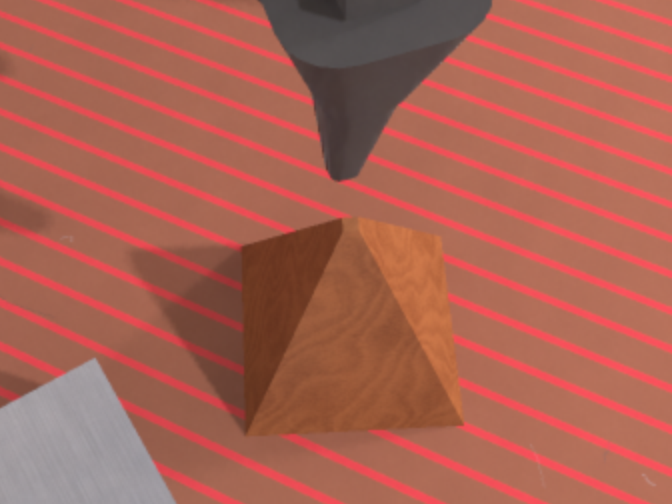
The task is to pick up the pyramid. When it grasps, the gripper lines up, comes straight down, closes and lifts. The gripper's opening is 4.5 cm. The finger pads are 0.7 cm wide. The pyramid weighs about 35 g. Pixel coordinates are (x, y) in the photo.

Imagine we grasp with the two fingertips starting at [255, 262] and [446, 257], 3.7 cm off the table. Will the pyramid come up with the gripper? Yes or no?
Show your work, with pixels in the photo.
Way in: clear.
The fingers overlap it by 1.7 cm from their tips.
Width at the pads: 1.9 cm
Once gripped, the pads press on it about 25° from head-on.
Weight: about 35 g
Center of mass: [348, 306], 0.1 cm horizontally from the middle of where it's gripped
The pads can hold that.
Answer: Yes
